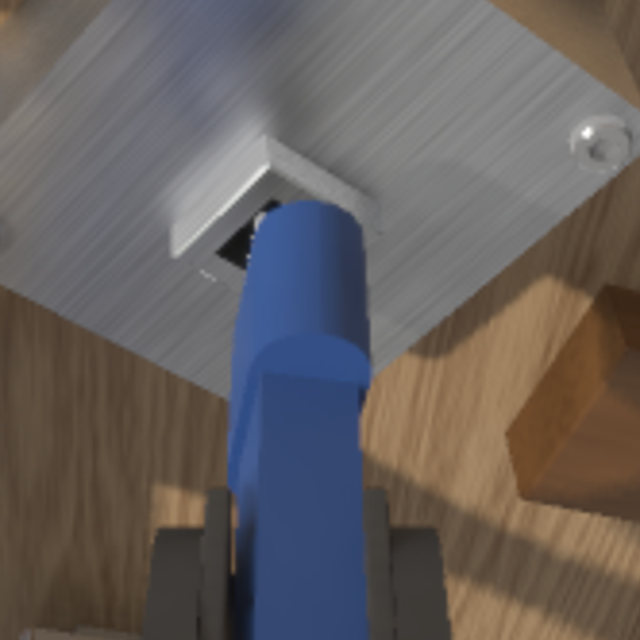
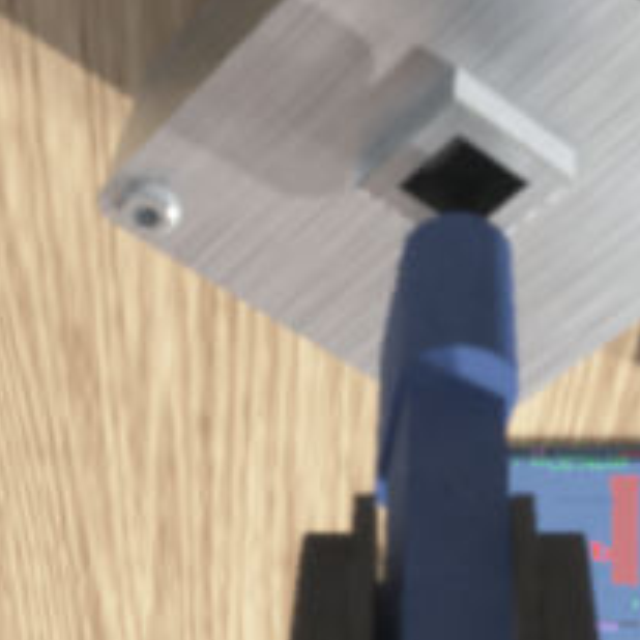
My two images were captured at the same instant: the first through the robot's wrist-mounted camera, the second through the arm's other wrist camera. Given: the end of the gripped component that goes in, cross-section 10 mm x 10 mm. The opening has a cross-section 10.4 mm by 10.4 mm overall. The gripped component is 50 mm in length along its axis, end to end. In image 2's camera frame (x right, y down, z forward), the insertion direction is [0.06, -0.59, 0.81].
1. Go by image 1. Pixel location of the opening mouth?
(278, 246)
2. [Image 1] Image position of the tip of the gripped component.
(296, 252)
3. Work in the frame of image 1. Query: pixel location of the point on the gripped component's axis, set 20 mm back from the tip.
(296, 398)
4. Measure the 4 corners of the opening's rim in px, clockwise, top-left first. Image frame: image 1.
(213, 253), (272, 197), (343, 239), (284, 293)
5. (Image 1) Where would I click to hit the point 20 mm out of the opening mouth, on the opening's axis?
(288, 381)
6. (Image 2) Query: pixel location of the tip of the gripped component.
(444, 264)
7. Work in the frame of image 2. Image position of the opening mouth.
(463, 185)
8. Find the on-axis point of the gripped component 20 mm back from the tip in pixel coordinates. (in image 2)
(444, 411)
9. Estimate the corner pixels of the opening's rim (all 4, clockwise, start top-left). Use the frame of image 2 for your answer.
(396, 187), (458, 132), (531, 183), (468, 235)
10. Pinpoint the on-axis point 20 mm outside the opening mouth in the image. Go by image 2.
(453, 321)
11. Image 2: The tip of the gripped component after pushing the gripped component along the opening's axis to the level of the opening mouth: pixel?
(448, 221)
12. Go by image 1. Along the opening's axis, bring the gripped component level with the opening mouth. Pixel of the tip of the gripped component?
(293, 210)
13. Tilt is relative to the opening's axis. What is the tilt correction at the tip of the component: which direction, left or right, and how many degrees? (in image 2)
Right, 3°
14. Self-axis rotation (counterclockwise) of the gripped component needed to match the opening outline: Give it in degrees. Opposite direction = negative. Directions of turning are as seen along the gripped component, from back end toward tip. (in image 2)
-30
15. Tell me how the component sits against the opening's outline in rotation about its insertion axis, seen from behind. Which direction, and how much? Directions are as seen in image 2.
Counterclockwise, 30 degrees
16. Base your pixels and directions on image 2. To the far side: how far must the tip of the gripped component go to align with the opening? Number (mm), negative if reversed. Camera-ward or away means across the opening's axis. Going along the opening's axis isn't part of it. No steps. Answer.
-5
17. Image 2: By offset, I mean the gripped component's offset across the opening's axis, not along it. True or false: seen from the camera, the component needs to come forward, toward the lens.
True
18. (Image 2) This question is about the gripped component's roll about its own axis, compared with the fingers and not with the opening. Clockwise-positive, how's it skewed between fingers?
+10°
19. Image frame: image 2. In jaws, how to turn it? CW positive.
-10°
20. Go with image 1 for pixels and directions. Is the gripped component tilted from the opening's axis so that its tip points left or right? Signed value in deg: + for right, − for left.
4
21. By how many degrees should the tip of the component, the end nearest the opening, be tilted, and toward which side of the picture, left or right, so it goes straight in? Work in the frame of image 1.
4° to the left
